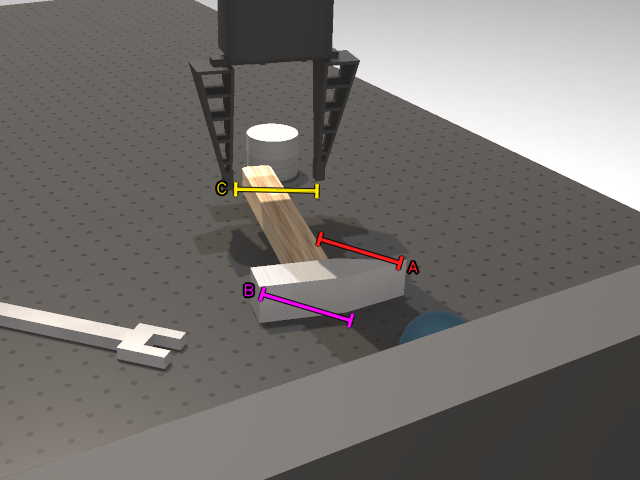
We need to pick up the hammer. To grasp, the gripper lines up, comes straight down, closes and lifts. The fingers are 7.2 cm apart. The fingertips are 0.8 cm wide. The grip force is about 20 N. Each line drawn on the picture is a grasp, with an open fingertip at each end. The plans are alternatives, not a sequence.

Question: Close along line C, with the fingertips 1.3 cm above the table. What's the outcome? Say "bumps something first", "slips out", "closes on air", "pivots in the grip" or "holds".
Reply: pivots in the grip

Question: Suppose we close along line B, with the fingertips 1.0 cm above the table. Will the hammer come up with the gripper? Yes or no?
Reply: No
